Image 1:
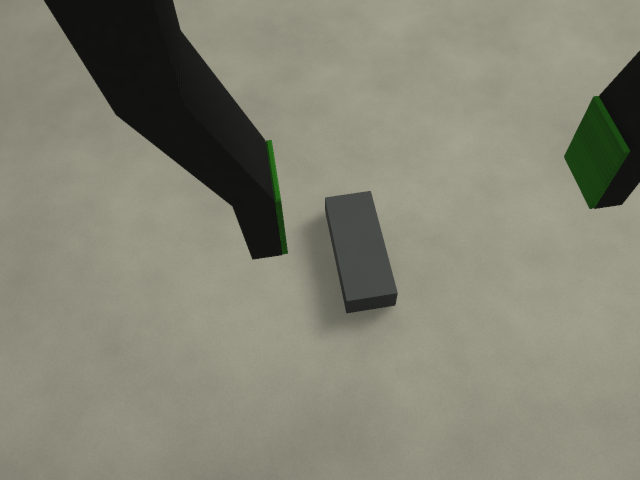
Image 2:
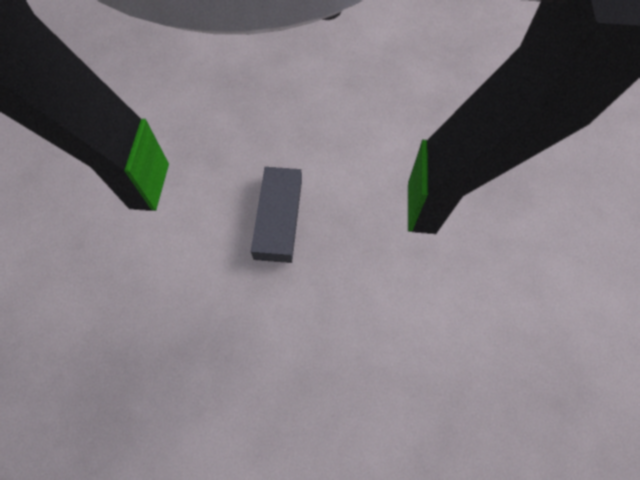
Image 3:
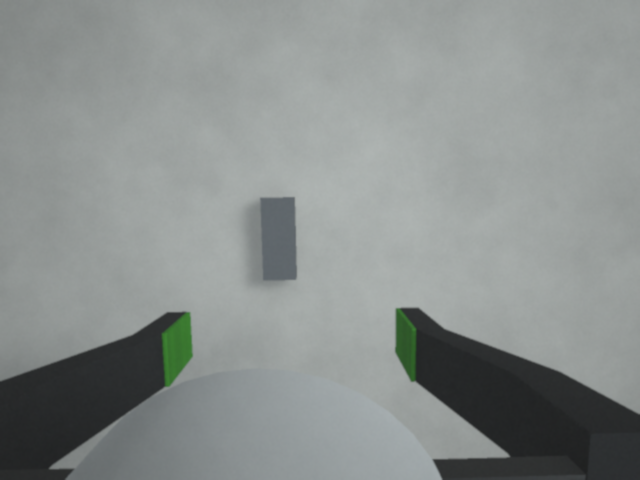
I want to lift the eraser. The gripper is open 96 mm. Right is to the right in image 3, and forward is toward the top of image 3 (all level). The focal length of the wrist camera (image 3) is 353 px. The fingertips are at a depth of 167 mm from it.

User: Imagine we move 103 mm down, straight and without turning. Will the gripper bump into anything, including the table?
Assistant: Yes.

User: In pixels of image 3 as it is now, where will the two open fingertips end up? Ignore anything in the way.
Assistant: (238, 283) and (364, 281)

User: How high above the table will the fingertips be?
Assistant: -14 mm

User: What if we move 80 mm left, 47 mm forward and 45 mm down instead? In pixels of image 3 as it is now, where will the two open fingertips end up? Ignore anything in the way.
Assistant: (75, 228) and (242, 225)

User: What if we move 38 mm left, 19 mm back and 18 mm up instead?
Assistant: (90, 393) and (316, 388)

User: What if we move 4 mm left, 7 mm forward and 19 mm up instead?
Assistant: (165, 336) and (396, 332)

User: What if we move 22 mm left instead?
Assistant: (144, 334) and (348, 330)
